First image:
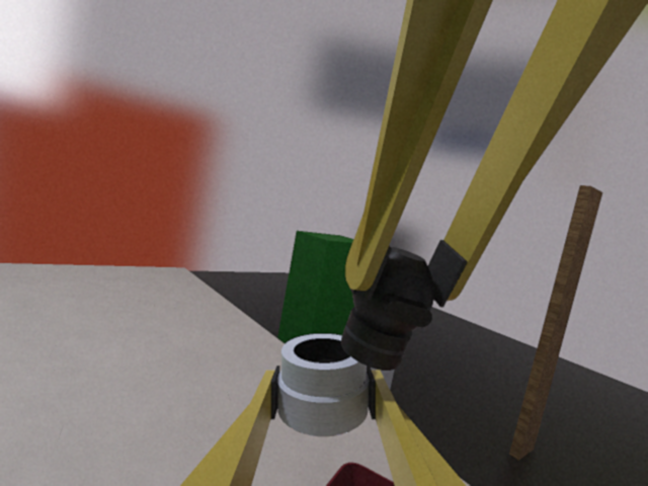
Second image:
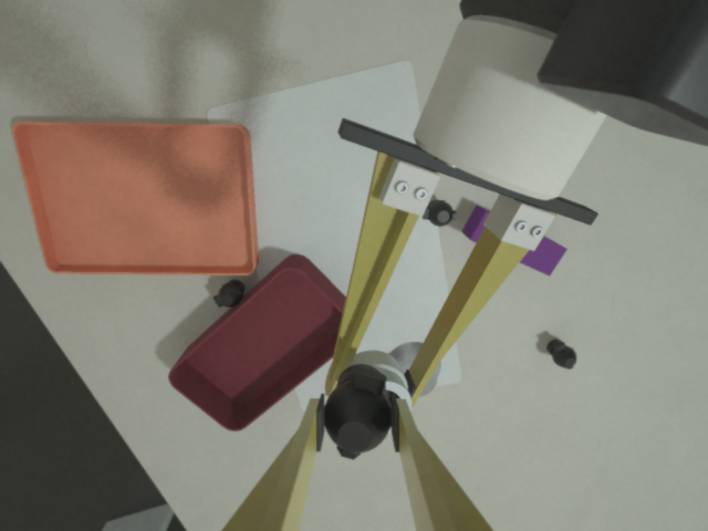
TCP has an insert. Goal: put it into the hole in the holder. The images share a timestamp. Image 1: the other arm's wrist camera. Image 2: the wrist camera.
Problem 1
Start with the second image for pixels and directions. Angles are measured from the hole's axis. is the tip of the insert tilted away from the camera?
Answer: yes
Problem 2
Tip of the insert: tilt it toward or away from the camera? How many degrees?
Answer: Toward, 14°
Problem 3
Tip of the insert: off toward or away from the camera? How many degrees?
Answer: Away, 14°
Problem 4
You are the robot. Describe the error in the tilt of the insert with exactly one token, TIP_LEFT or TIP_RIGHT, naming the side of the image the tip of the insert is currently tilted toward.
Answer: TIP_RIGHT
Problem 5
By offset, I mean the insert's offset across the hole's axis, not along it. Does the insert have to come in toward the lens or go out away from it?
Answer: out
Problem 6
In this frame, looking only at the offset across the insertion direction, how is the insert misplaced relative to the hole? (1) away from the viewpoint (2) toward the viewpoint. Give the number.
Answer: 2
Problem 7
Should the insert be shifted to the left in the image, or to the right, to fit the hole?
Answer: It should be shifted to the right.
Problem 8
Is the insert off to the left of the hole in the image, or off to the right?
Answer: It's off to the left.
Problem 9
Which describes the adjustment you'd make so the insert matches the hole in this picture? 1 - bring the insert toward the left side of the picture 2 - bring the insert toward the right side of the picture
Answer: 2
